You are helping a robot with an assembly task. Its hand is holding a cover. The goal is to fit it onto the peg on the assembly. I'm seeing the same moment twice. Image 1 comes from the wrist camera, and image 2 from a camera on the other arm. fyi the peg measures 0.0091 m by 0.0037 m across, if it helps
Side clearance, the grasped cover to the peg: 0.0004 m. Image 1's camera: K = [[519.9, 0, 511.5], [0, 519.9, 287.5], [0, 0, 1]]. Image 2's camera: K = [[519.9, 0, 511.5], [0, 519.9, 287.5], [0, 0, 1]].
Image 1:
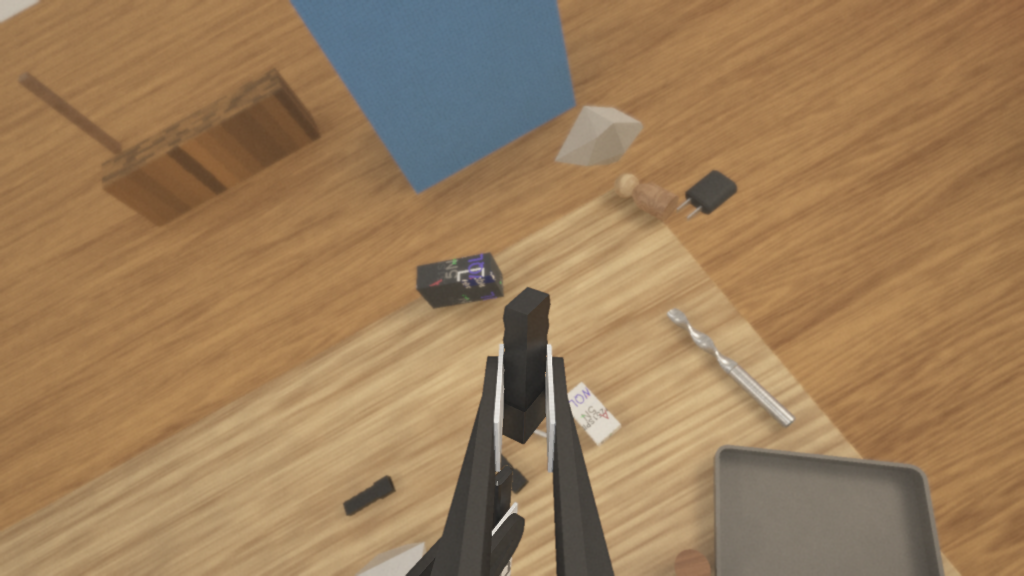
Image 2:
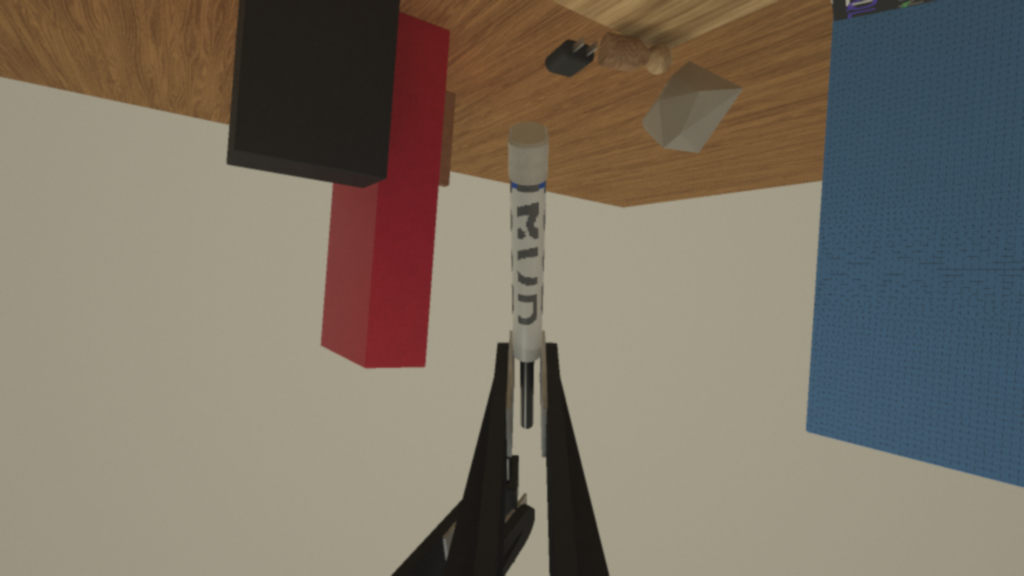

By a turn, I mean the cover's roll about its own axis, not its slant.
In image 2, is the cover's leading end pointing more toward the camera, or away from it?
toward
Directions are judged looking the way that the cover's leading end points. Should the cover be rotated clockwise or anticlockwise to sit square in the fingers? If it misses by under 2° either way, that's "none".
anticlockwise
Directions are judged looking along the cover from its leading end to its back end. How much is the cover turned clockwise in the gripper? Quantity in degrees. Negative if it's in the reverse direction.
-30.3
